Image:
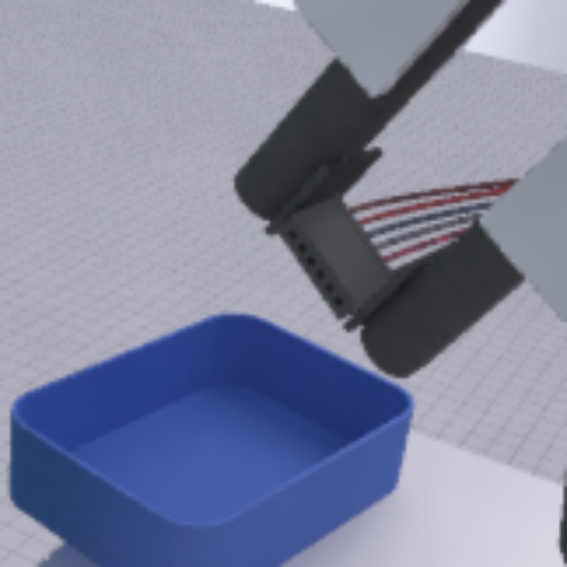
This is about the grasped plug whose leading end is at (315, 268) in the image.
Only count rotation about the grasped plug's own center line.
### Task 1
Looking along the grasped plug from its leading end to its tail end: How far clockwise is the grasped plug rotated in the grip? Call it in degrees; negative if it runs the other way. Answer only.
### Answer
6
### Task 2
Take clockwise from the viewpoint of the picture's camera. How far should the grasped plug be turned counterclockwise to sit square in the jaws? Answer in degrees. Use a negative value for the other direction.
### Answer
6
